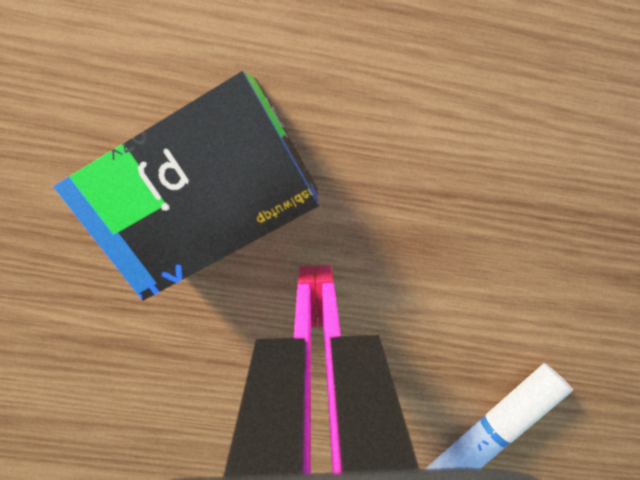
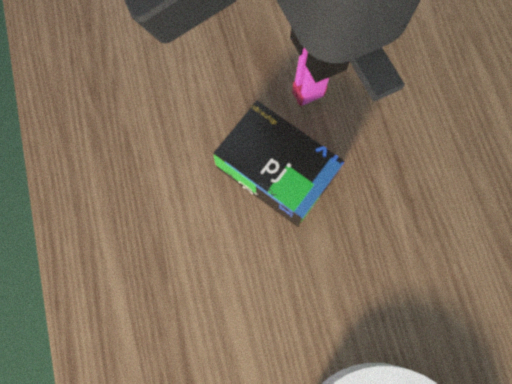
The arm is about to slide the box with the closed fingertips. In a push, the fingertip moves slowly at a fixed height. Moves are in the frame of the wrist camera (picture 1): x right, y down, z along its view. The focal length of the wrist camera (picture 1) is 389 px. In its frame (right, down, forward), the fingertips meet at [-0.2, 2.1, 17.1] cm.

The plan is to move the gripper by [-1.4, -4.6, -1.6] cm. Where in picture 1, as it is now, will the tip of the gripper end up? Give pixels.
[281, 178]

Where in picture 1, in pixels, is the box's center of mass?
[201, 187]

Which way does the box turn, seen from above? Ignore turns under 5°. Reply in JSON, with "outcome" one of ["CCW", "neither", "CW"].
{"outcome": "CCW"}

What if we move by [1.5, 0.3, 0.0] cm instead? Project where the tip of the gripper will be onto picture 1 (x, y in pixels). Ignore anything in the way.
[350, 294]

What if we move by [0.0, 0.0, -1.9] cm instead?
[315, 293]

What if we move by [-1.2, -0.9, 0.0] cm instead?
[289, 267]

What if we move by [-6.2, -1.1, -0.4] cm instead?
[169, 263]
